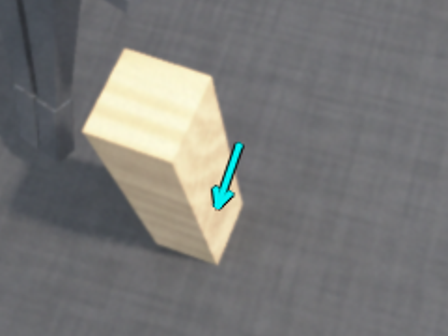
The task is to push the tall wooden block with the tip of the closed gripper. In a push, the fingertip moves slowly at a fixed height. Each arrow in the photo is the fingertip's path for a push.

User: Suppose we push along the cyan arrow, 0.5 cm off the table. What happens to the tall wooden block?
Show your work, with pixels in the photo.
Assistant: The push goes from (239, 145) to (217, 205).
In the photo, it goes mostly down.
The center of mass is at (178, 175). Projected to the push's height, it's at (198, 220).
The push's line passes right of the center of mass.
Pushing down, right of the center of mass, turns it clockwise.
Answer: It slides, and turns clockwise by about 15° (seen from above).
